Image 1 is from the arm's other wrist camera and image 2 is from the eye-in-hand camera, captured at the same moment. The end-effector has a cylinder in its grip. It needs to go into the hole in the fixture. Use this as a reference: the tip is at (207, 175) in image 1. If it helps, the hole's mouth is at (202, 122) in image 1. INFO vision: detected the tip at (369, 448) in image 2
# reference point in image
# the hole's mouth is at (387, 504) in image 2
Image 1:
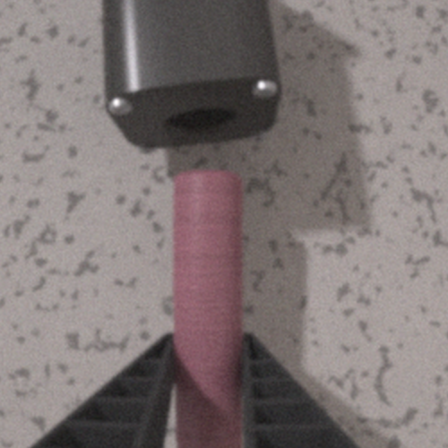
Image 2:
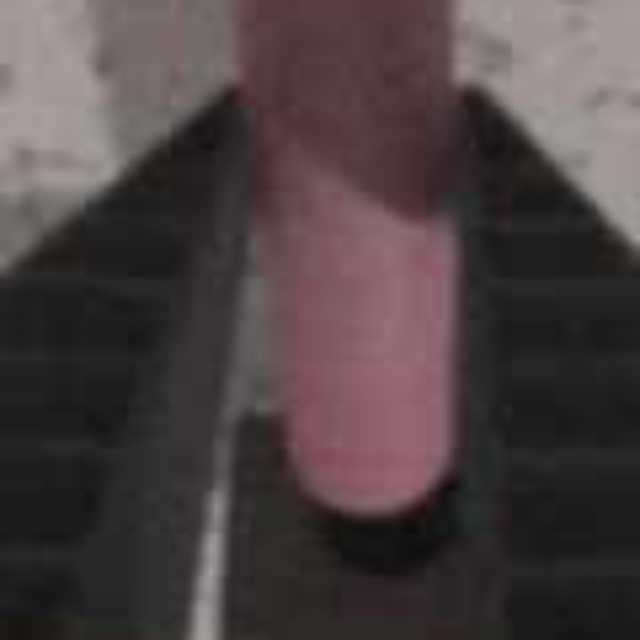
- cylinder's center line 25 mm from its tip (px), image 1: (207, 259)
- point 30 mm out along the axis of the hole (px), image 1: (212, 218)
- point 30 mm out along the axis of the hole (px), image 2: (355, 396)
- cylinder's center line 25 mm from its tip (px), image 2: (362, 335)
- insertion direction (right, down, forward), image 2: [0.11, 0.72, 0.69]
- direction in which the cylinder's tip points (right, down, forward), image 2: [0.00, 0.76, 0.65]
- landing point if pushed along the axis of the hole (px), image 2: (386, 505)
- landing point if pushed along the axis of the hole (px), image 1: (202, 122)
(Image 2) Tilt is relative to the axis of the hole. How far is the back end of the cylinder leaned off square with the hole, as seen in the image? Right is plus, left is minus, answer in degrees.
7°
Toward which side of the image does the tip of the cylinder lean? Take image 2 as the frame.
Left
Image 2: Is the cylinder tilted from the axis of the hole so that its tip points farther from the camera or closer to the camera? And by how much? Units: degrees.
1° closer
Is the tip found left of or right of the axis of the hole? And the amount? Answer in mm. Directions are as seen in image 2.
0 mm
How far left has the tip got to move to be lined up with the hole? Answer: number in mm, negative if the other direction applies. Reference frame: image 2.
0
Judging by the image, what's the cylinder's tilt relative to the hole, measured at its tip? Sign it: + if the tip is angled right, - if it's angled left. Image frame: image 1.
6°
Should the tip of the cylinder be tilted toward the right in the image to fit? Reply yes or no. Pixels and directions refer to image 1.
no
